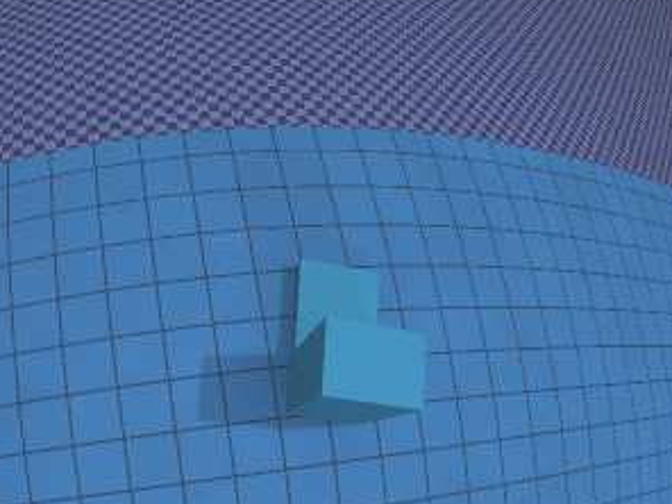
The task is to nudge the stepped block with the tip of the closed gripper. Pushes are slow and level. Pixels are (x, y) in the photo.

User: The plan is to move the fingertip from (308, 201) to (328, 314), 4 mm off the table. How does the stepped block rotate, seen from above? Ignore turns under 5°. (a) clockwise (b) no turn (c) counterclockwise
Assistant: b
